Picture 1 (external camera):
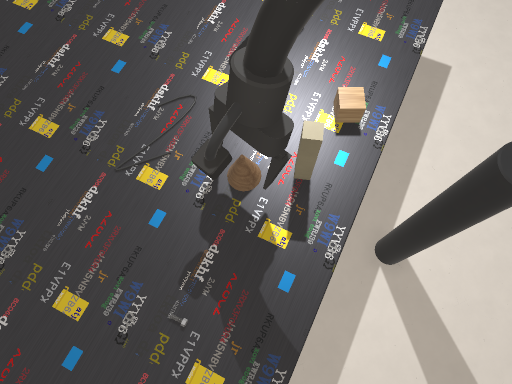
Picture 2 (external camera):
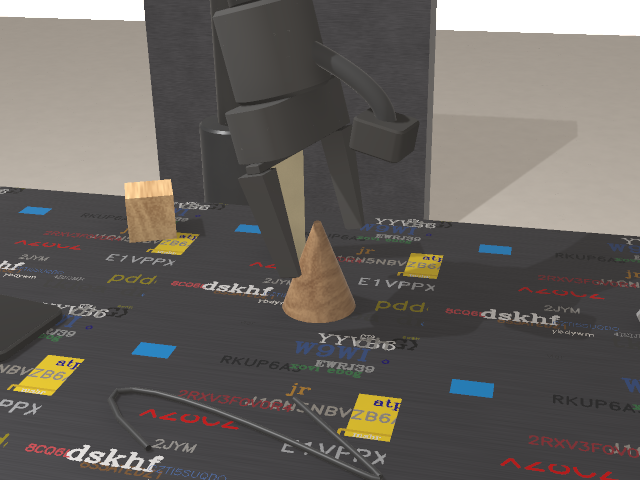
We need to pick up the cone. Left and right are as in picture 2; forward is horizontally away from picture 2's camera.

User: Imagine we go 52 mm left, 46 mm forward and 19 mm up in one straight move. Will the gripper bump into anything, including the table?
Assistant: Yes.
